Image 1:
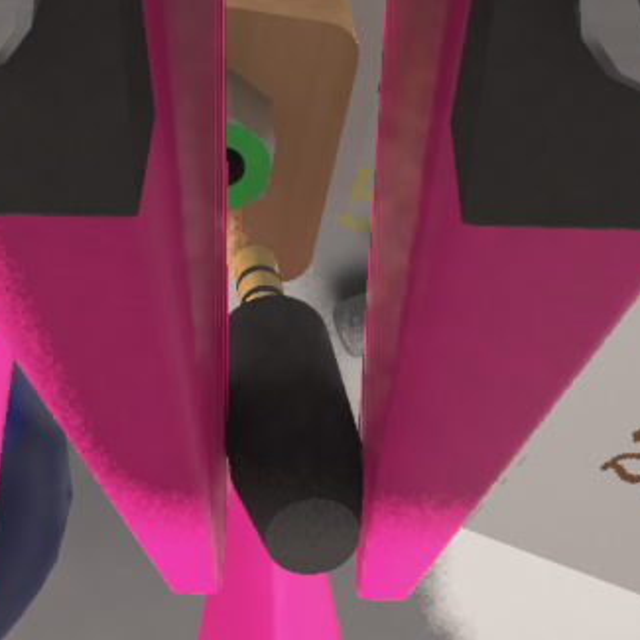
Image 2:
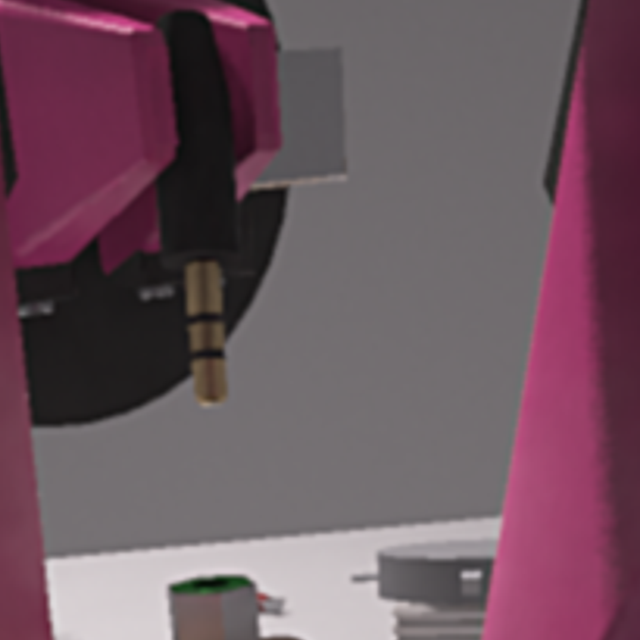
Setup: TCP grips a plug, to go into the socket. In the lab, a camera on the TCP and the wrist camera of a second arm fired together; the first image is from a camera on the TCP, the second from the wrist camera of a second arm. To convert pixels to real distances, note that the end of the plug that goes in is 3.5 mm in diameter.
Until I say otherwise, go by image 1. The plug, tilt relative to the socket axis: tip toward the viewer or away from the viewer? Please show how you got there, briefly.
If it were straight, the plug would be seen about 33° from end-on
It's seen about 26° from end-on
Its back end leans 33 - 26 = 7° toward the viewer, so its tip points away from the viewer
=> Away
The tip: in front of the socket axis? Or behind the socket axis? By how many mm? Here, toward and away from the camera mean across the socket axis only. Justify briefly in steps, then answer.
Image 1: tip at (254, 262), socket at (222, 166)
Image 2: tip at (211, 403), socket at (210, 584)
Let g be the gap along the axis, d the offset away from image 1's camera, and s the offset to the right in image 1
s ≈ 2.6 mm
In image 1 it looks 7.6 mm out along the axis: 0.48 g + 0.88 d - 0.02 s = 7.6
In image 2 it looks 18.6 mm out along the axis: 0.98 g - 0.2 d + 0.07 s = 18.6
Solving: g = 18.5 mm, d = -1.4 mm
=> 1.4 mm in front
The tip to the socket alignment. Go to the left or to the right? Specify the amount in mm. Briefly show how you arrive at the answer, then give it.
Tip at (254, 262), socket at (222, 166)
Gap along the axis ≈ 18.5 mm
Pushed straight in, it lands at (250, 151)
Its miss has a component of 27.8 px to the right
Scale that way ≈ 10.82 px/mm
Offset = 27.8 / 10.82 = 2.6 mm
=> 2.6 mm left
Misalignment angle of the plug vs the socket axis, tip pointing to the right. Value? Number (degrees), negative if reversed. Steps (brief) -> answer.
Tip at (254, 262)
30 mm back along its center line: (299, 476)
If it were straight, that would be at (264, 532)
The difference has a component of 35.4 px to the right
At about 16.55 px/mm, that's 35.4 / 16.55 = 2.1 mm
Its back end leans asin(2.1 / 30) = 4° that way, so its tip points to the left
=> -4
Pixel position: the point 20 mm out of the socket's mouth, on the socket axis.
(222, 289)
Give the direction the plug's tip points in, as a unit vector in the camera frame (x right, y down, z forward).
[-0.09, -0.51, 0.85]
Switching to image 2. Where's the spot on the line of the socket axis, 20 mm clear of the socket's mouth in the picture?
(193, 391)
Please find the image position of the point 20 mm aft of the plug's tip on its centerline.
(196, 197)
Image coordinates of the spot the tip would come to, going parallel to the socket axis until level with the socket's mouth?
(227, 578)
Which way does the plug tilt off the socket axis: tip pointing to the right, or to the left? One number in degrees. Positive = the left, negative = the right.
1
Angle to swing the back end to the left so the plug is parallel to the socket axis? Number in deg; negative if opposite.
1
